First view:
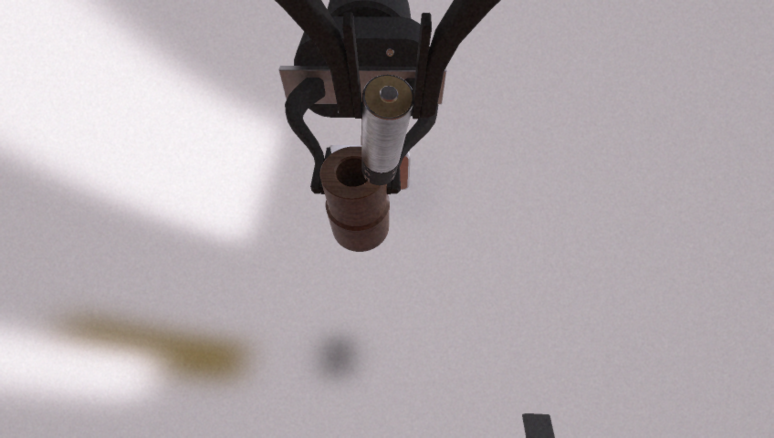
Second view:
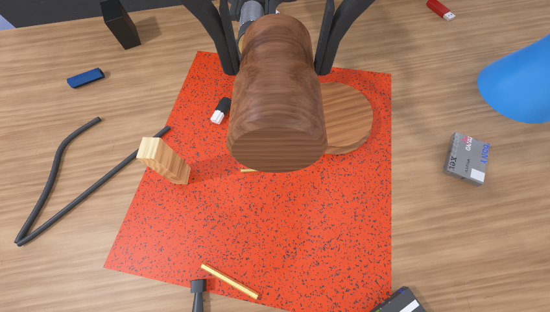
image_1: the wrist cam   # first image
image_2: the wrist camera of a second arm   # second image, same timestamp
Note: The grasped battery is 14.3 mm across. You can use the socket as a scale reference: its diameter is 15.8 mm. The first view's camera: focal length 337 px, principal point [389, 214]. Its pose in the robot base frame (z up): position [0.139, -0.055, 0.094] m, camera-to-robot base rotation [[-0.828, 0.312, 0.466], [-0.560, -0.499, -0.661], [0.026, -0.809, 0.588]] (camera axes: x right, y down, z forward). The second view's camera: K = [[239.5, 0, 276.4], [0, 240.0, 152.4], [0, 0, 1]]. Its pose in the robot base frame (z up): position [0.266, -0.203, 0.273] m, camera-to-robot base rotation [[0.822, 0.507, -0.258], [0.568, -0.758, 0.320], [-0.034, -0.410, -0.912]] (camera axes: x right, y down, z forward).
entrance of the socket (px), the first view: [353, 171]
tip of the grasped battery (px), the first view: [379, 169]
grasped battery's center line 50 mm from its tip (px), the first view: [388, 95]
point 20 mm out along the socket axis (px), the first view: [349, 139]
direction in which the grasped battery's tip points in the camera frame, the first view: [-0.08, 0.27, 0.96]
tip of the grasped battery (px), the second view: [252, 46]
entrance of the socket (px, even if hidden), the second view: [276, 47]
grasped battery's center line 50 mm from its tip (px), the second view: [252, 13]
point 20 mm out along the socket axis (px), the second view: [276, 19]
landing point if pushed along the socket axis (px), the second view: [251, 58]
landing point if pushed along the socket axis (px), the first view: [379, 181]

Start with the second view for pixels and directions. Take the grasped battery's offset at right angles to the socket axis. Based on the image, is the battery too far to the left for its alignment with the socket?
Yes

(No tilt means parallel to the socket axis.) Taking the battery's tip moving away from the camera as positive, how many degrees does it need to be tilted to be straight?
15°

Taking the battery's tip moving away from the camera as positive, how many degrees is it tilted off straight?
-15°

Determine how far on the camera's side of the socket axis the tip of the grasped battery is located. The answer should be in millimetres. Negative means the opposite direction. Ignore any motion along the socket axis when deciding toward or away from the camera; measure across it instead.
-6.7

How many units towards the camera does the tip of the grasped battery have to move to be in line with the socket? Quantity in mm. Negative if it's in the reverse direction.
6.7

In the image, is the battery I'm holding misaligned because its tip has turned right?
Yes
